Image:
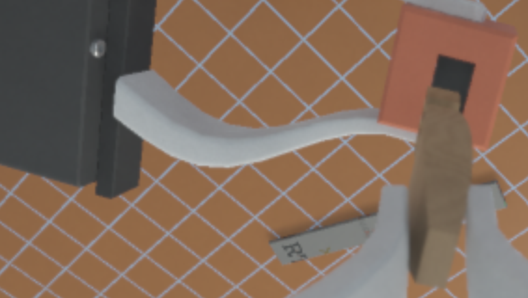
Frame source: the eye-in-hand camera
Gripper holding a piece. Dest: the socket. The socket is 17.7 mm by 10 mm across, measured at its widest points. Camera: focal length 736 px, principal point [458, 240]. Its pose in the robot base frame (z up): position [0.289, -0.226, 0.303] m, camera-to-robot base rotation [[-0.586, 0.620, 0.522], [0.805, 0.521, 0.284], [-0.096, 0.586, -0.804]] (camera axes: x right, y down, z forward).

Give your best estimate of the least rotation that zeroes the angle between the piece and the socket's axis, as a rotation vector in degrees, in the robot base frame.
[7, -3, 1]

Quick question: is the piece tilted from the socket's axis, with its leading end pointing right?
No

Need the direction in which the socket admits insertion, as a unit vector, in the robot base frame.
[0.25, 0.11, -0.96]

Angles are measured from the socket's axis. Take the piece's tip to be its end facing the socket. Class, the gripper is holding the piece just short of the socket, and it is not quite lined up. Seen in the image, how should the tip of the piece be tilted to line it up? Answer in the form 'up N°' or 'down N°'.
down 7°

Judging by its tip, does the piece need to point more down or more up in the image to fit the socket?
down

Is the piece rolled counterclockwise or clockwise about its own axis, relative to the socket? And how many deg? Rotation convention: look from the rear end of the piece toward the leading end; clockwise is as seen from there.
Counterclockwise, 1°

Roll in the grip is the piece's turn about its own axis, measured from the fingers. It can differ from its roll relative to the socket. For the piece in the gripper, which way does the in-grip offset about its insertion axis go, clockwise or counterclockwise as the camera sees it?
clockwise

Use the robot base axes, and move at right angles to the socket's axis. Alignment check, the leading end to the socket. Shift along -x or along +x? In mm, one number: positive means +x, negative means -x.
-5

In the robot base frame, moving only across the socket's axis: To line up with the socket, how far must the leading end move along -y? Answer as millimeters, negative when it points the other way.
1

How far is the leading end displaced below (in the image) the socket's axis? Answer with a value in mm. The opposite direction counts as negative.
5

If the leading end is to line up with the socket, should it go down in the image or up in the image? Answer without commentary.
Up

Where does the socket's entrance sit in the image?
[449, 92]

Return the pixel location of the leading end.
[436, 118]

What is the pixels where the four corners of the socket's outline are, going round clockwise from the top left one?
[438, 53], [476, 63], [459, 129], [422, 119]

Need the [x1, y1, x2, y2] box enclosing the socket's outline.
[422, 53, 476, 129]

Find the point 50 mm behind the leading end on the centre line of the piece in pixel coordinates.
[436, 200]

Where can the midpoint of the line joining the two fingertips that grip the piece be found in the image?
[437, 220]

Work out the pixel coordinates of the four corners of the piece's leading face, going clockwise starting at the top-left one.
[428, 86], [457, 93], [444, 148], [415, 142]

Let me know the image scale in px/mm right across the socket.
3.8

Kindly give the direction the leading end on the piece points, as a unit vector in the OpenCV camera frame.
[-0.03, -0.46, 0.89]

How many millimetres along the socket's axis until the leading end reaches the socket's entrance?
Unclear from nearly end-on: about 0 to 21 mm. A side view would help.

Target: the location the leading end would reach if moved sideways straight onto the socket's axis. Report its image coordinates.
[446, 99]

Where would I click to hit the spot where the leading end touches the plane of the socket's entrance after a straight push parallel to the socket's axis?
[439, 110]
